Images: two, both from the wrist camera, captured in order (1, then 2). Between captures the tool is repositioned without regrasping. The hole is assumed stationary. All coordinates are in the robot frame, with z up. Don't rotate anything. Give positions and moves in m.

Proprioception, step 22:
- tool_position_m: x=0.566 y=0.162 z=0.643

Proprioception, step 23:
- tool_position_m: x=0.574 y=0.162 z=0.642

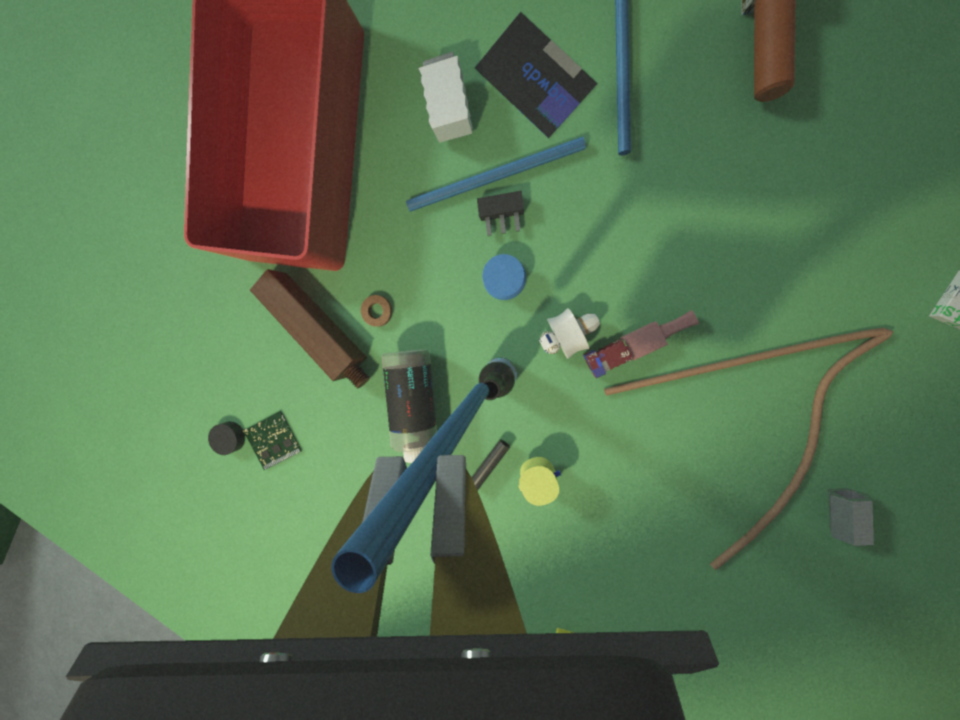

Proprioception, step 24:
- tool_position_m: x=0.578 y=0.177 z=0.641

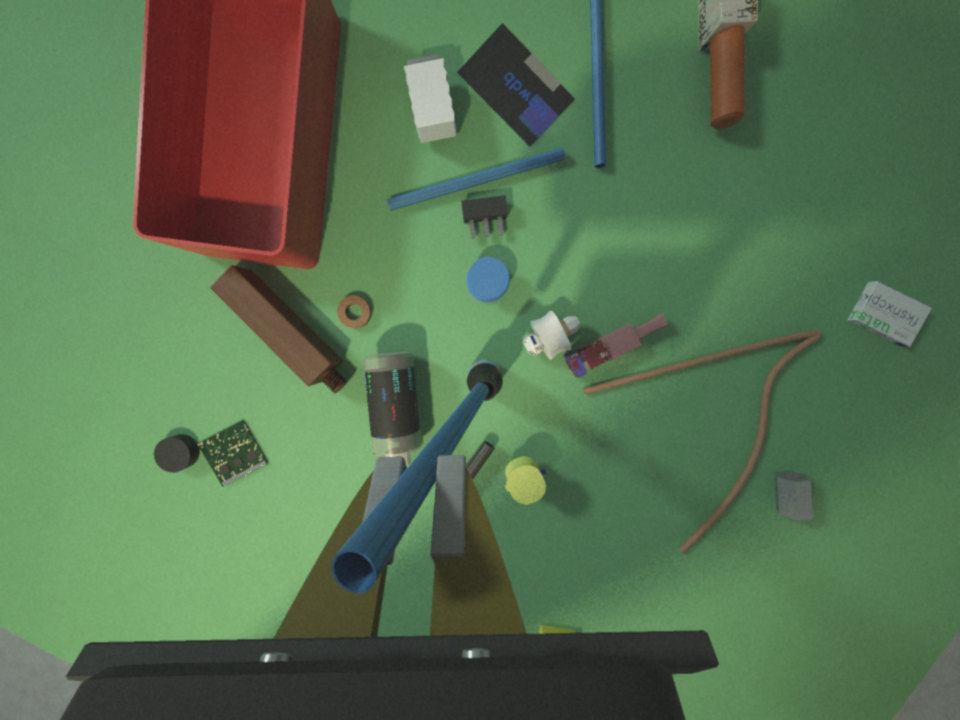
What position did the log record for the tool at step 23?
x=0.574 y=0.162 z=0.642
